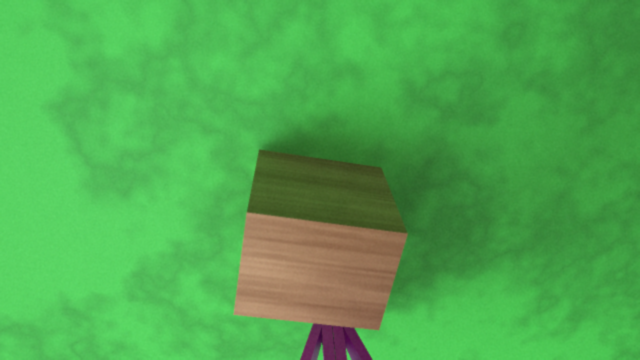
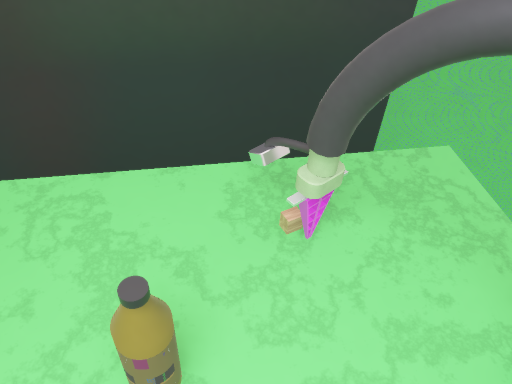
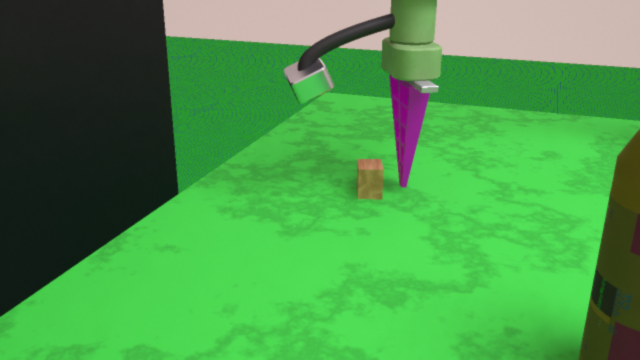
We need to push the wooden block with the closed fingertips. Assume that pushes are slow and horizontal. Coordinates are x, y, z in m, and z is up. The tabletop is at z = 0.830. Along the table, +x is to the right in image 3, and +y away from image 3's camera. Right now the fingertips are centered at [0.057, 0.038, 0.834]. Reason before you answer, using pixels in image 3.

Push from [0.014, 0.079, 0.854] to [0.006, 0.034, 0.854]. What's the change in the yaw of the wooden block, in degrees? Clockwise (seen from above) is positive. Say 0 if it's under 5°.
Center of mass: [369, 178]
Path: [362, 155] to [357, 169]
Looking along the push, its line passes 0.014 m right of the center of mass.
Pushing on the right turns it counterclockwise.
Answer: -32
